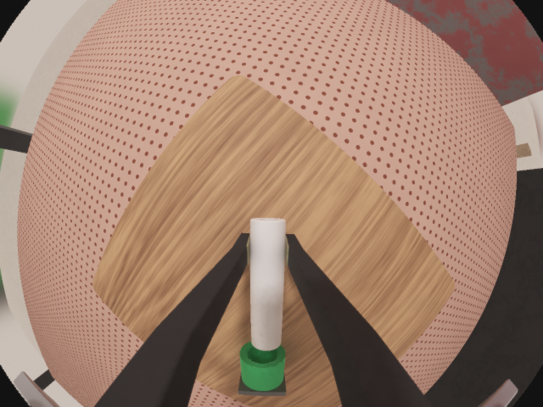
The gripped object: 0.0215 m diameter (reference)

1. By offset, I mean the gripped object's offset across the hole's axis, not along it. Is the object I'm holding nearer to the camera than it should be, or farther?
It's farther than it should be.
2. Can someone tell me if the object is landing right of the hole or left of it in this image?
It's landing right of it.
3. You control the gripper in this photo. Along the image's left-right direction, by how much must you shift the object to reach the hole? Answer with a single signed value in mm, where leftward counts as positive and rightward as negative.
+3 mm
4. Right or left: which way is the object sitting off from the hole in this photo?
right
